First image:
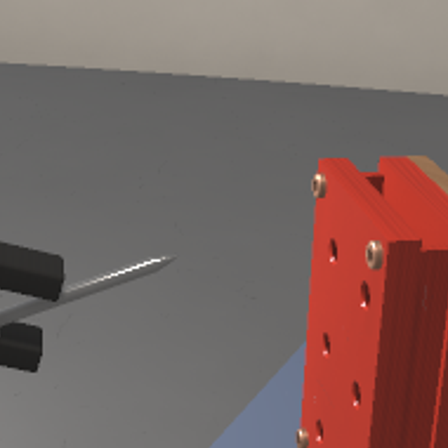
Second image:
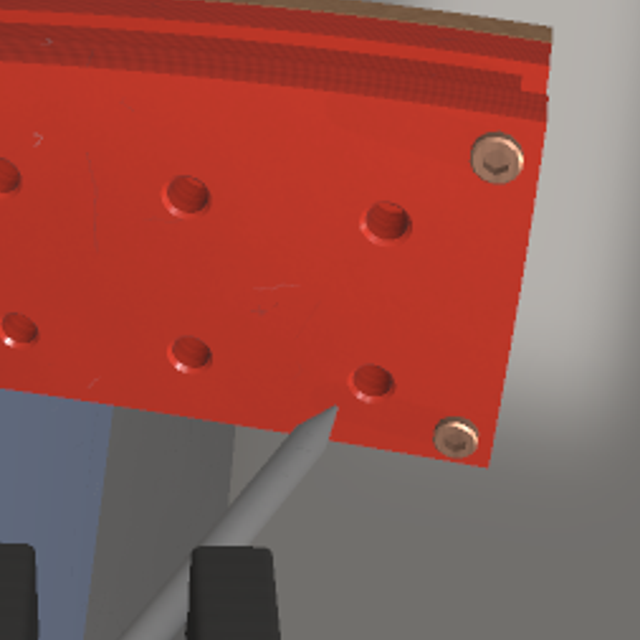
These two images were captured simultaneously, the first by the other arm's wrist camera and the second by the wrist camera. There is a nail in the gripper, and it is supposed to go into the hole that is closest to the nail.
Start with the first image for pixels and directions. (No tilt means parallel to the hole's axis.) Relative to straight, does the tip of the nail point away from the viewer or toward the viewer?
toward
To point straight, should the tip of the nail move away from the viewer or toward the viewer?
away
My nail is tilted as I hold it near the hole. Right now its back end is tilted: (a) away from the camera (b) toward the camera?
a
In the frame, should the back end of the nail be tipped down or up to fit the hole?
up
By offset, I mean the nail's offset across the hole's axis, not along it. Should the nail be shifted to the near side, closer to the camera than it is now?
Yes
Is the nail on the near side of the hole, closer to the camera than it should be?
No
